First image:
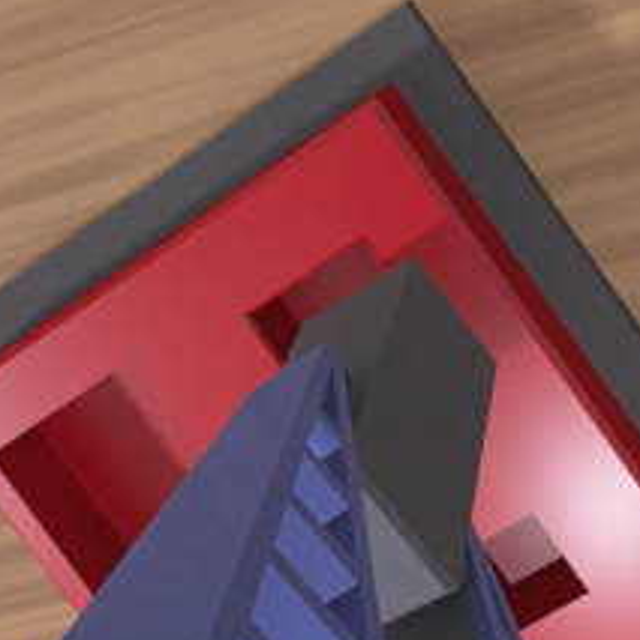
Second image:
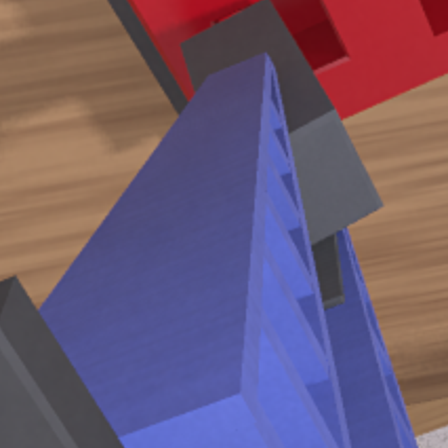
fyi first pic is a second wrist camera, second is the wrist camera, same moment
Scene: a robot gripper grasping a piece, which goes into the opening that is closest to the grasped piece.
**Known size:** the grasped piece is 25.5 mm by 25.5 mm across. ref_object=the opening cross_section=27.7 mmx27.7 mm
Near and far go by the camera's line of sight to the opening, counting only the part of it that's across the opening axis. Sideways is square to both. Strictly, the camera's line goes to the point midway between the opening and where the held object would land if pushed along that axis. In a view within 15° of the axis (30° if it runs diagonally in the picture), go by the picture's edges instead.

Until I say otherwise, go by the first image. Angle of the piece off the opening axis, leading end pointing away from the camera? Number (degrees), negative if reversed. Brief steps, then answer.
Leading end at (400, 339)
30 mm back along its center line: (372, 429)
If it were straight, that would be at (378, 399)
The difference has a component of 30.7 px farther from the camera
At about 5.74 px/mm, that's 30.7 / 5.74 = 5.3 mm
Its back end leans asin(5.3 / 30) = 10° that way, so its leading end points closer to the camera
=> -10
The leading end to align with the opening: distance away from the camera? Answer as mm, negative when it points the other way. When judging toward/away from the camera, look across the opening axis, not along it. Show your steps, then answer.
The first image: leading end at (400, 339), opening at (347, 336)
The second image: leading end at (244, 57), opening at (282, 41)
Let g be the gap along the axis, d the offset away from the first image's camera, and s the offset to the right in the first image
s ≈ 9.3 mm
In the first image it looks -3.9 mm out along the axis: 0.35 g + 0.93 d - 0.05 s = -3.9
In the second image it looks 1.3 mm out along the axis: 0.57 g - 0.54 d - 0.62 s = 1.3
Solving: g = 6.6 mm, d = -6.2 mm
=> 6.2
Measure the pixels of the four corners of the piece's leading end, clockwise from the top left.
(314, 321), (414, 261), (489, 358), (388, 414)
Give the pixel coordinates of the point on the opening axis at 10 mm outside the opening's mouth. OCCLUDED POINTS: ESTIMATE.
(338, 354)
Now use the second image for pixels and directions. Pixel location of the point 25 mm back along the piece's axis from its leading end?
(263, 101)
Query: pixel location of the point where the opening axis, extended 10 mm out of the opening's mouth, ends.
(288, 62)
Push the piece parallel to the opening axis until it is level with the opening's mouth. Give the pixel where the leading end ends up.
(241, 44)
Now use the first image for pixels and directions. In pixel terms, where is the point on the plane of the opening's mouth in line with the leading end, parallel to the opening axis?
(405, 328)
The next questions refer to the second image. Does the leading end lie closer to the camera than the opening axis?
Yes
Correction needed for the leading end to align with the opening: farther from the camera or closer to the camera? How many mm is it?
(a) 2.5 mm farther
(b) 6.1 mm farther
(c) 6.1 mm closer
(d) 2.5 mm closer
a
